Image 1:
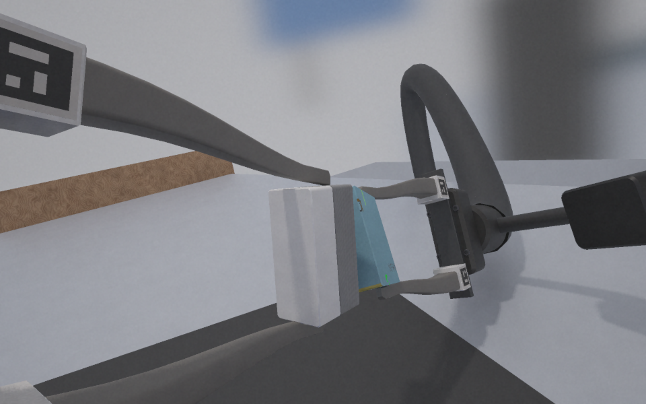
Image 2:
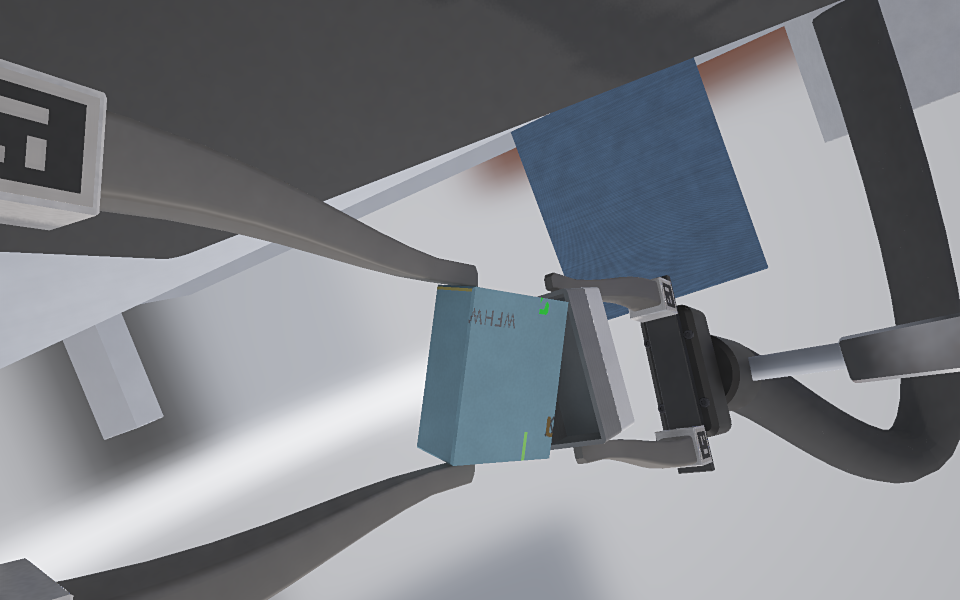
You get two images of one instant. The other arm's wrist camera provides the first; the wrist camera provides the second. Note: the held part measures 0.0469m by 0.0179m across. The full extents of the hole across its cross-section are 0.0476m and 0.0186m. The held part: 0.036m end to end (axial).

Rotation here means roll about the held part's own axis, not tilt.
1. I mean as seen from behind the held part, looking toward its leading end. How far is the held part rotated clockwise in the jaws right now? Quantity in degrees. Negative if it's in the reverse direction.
+6
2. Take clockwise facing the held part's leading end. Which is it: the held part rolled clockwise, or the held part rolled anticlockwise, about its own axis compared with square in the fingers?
anticlockwise
